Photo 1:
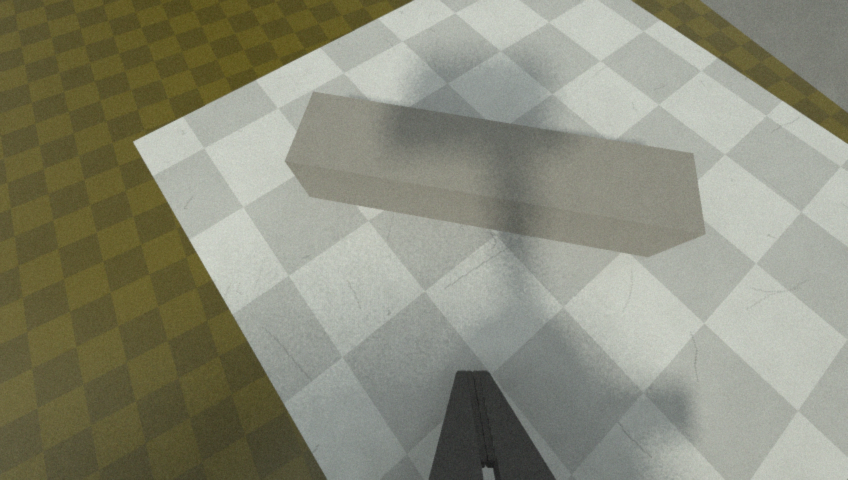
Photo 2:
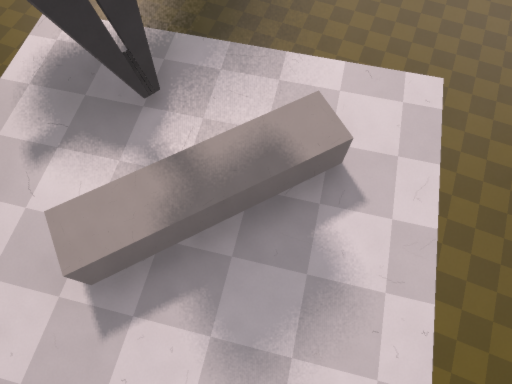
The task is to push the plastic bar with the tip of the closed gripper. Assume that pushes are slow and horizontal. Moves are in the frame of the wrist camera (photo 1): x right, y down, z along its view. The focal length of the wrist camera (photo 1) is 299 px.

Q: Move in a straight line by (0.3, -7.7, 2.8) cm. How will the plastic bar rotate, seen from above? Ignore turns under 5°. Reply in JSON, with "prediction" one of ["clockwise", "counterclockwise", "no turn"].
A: {"prediction": "clockwise"}

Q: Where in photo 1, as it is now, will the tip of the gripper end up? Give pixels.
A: (467, 175)

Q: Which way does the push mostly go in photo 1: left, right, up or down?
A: up

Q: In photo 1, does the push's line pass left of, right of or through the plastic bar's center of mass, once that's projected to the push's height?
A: Left of it

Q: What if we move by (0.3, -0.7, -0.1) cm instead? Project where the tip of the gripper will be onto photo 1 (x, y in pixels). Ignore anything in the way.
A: (482, 356)

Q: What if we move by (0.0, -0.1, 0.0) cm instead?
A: (471, 370)

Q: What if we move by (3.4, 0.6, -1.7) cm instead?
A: (592, 419)

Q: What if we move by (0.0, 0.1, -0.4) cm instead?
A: (473, 383)

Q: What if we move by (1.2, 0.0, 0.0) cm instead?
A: (504, 374)

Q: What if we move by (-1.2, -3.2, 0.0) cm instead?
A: (439, 285)
